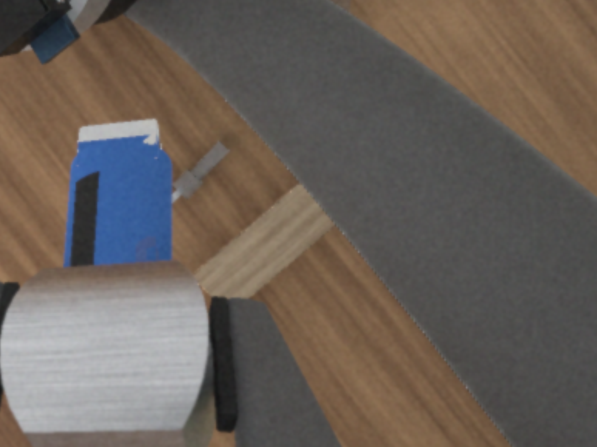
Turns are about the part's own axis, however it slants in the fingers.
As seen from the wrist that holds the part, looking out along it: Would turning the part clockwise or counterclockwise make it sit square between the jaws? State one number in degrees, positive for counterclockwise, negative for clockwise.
-11
